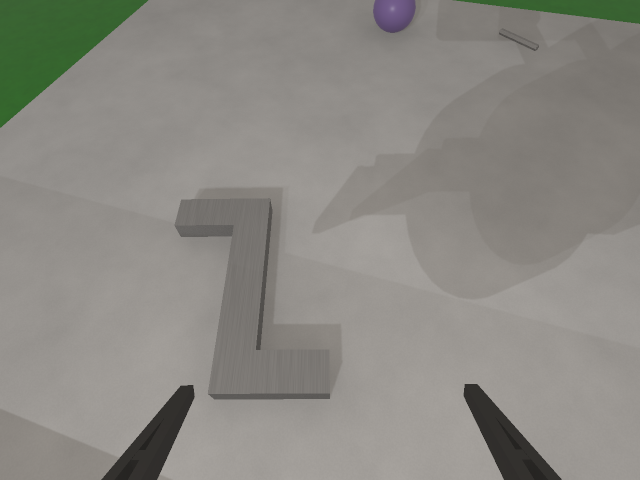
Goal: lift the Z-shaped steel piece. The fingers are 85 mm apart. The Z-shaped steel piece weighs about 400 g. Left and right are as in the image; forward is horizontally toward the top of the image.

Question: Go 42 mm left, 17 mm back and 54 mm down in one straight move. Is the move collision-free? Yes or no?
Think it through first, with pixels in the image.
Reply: Path of the gripper's tip: (328, 390) to (226, 464)
Height above the table: 75 mm to 21 mm
Nothing is in the way.
Answer: Yes
